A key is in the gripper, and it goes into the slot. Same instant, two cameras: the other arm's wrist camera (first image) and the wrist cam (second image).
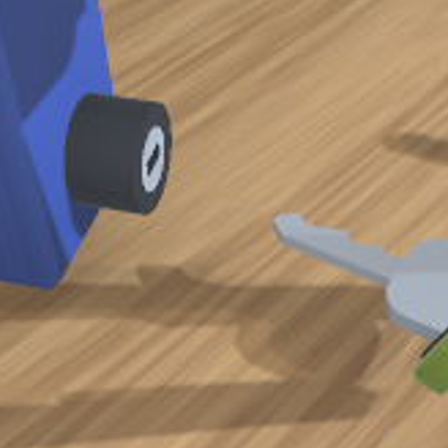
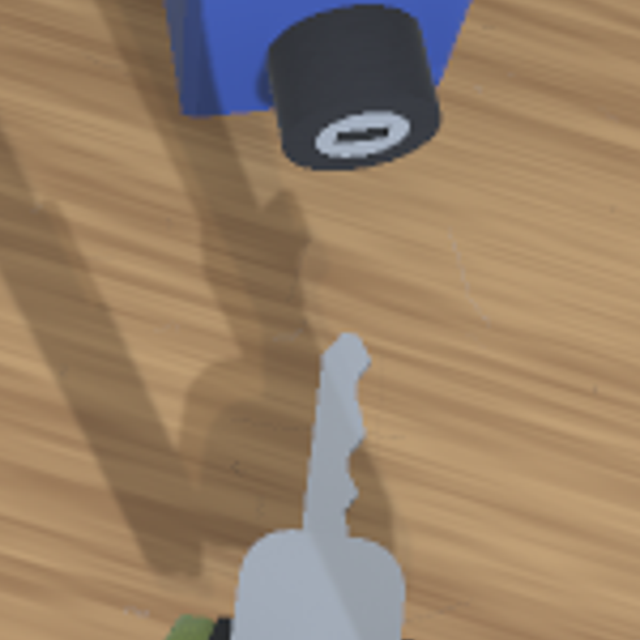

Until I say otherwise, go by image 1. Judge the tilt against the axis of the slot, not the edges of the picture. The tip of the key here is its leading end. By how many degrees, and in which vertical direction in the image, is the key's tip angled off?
12° up

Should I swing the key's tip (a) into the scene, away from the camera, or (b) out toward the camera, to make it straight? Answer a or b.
b

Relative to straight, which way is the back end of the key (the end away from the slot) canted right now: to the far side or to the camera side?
Camera side

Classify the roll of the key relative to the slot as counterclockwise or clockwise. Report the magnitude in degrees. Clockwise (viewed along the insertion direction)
Unclear from this view: probably between 16° clockwise and 15° counterclockwise. A closer look or another angle would help.

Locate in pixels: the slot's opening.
[153, 159]

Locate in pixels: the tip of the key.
[276, 222]

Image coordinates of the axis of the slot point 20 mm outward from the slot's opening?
[257, 175]

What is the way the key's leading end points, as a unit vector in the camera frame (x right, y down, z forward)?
[-0.87, -0.38, 0.32]

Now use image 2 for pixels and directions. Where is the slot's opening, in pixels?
[362, 135]

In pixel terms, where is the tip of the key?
[350, 337]

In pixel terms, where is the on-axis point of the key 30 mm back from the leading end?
[322, 581]

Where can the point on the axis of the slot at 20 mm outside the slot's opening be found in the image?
[393, 279]

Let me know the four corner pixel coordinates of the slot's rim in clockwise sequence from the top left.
[337, 132], [390, 126], [386, 138], [334, 144]

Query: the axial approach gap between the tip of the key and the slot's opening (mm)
24.9 mm

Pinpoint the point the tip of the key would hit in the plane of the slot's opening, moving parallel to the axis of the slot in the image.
[315, 159]

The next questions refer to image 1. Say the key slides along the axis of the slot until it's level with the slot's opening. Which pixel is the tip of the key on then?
[146, 201]

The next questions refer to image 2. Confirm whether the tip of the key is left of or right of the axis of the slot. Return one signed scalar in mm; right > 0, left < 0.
-6.6

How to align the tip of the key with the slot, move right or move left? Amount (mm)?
Right, 6.6 mm
